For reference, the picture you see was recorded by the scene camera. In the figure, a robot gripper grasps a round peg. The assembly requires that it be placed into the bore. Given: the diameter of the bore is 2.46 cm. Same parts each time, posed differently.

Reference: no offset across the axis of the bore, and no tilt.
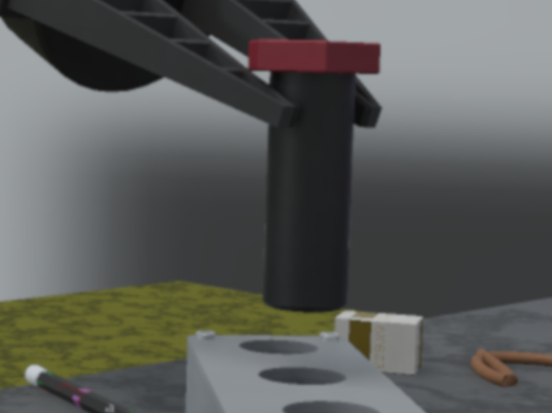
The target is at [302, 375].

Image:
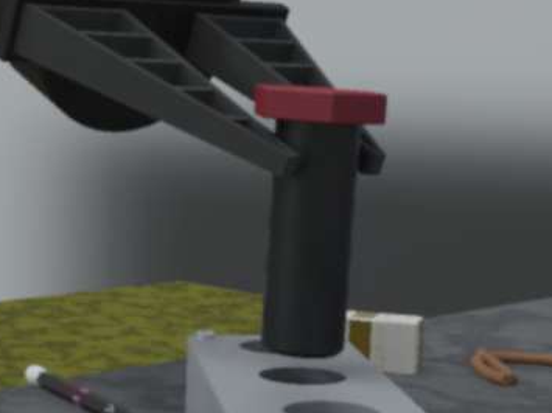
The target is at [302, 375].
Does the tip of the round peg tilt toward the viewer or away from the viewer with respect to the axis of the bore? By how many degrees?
Away, 1°
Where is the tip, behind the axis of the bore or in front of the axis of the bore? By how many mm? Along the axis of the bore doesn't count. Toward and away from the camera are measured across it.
Behind, 2.4 mm

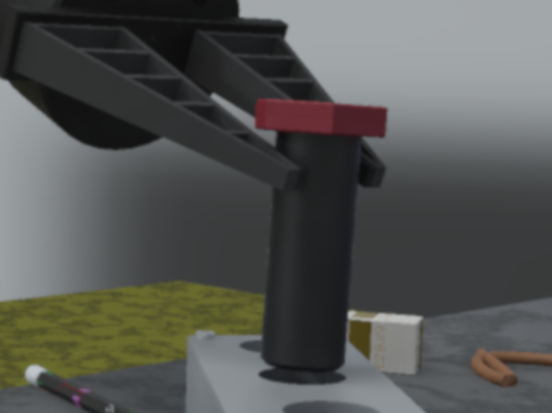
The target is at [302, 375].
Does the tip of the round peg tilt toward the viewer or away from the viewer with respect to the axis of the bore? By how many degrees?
Toward, 2°
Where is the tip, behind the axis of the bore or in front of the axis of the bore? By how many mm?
Behind, 0.1 mm

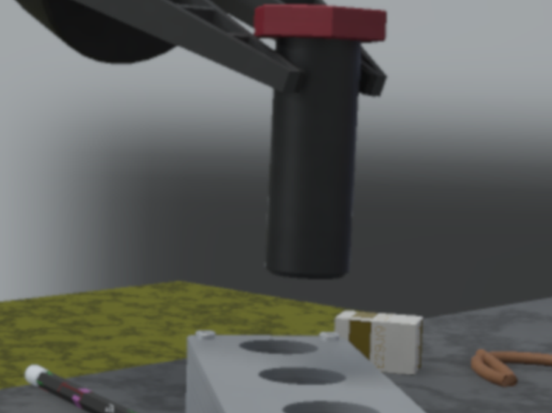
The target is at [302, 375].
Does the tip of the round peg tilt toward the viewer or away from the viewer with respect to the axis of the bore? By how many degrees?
Toward, 1°
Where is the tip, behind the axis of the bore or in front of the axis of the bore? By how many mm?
Behind, 0.1 mm

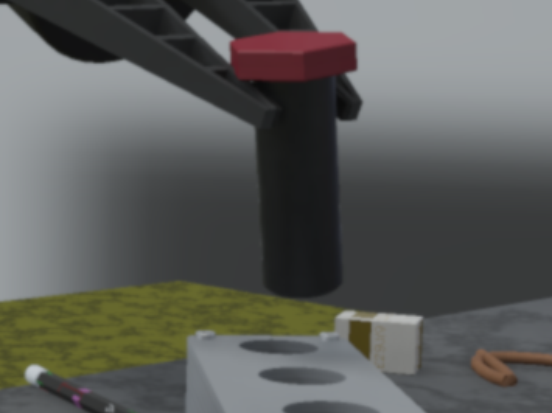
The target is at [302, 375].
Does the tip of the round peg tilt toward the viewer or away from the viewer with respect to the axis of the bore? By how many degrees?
Away, 11°
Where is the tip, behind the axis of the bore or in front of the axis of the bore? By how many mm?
Behind, 25.3 mm

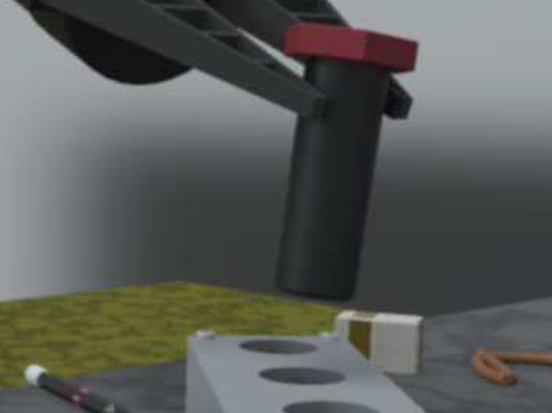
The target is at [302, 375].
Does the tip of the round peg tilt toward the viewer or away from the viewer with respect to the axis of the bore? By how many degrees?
Toward, 4°
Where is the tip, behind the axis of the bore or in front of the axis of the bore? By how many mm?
Behind, 0.8 mm

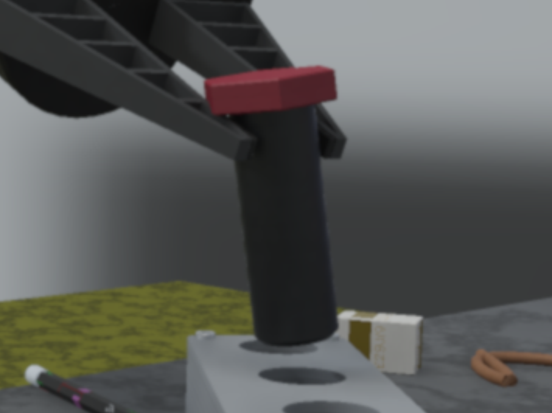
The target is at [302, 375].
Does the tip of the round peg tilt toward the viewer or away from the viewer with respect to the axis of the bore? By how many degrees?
Away, 5°
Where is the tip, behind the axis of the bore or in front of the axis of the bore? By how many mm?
In front, 1.6 mm

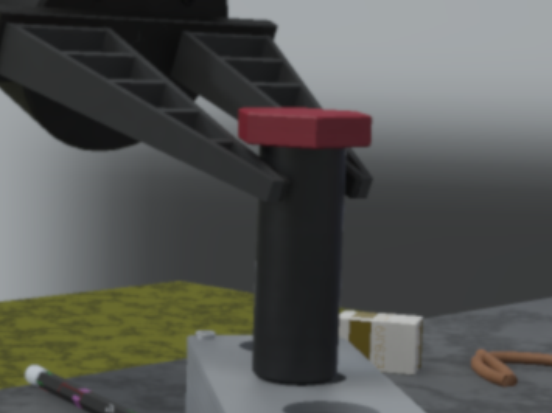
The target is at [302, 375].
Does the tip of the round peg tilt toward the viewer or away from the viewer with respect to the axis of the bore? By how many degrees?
Away, 2°
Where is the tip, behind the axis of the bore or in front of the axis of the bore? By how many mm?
In front, 4.8 mm
